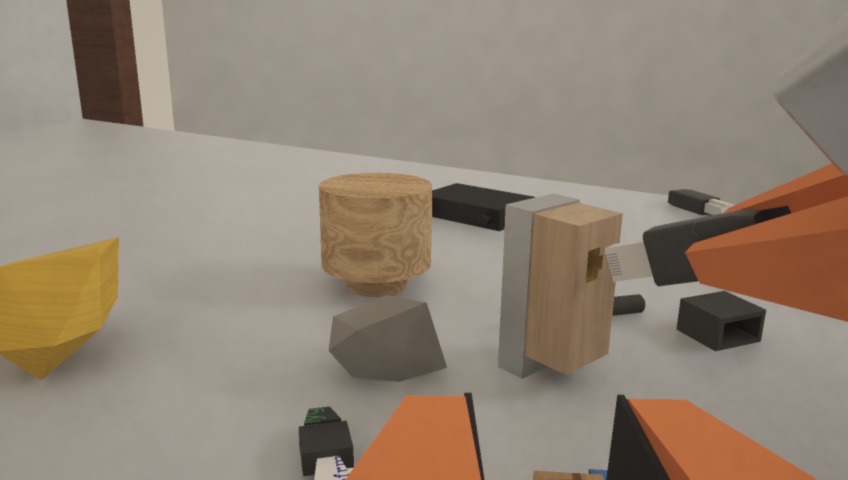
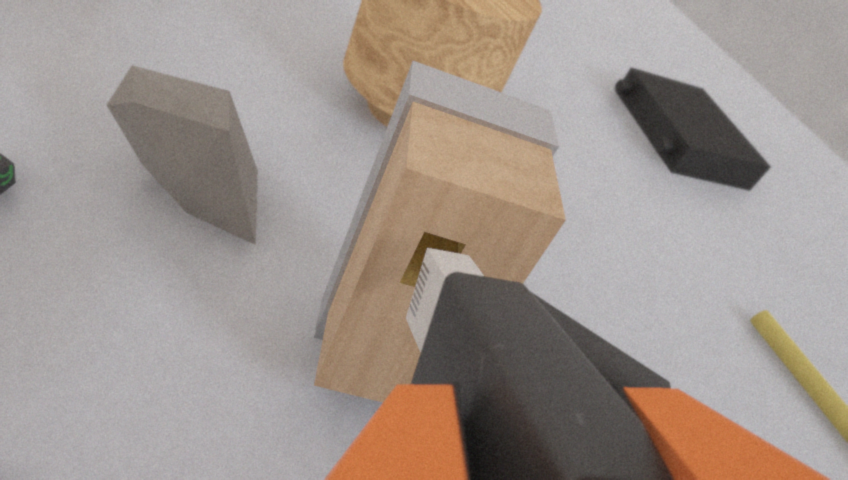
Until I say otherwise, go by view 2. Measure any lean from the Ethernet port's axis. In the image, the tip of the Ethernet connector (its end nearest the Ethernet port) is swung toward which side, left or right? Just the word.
left

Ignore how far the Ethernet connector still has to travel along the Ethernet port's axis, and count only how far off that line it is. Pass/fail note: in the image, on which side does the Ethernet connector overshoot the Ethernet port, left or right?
Right

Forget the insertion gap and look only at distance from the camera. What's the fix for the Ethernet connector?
Move it away from the camera.

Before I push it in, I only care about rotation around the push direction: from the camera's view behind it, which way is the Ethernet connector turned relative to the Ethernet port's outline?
Counterclockwise

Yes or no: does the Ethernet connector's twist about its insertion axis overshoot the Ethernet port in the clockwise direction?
No

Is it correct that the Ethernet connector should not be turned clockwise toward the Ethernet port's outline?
No

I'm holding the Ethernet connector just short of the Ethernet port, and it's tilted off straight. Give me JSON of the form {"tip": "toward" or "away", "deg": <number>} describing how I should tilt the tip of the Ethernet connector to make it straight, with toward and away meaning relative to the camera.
{"tip": "toward", "deg": 18.2}

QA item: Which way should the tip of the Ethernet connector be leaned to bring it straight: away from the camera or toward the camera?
The tip should be leaned 18.2° toward the camera.
